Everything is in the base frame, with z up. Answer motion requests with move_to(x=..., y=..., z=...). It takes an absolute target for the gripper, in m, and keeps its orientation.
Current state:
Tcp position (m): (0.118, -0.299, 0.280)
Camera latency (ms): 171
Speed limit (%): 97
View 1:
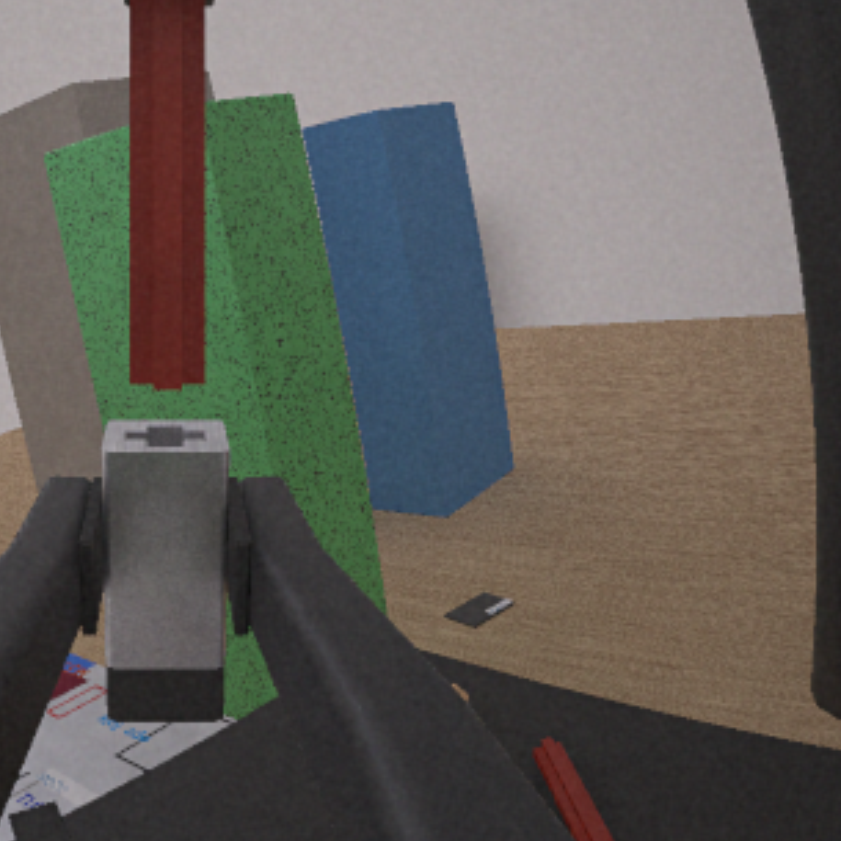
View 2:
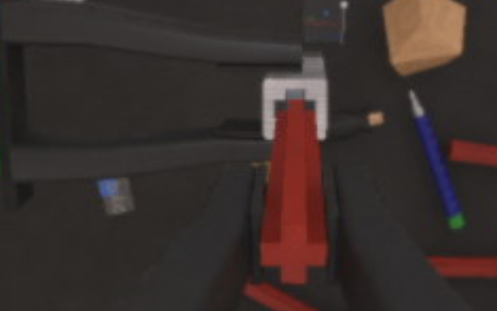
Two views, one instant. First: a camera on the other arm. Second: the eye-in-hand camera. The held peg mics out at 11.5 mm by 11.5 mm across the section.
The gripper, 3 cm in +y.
move_to(x=0.118, y=-0.269, z=0.280)
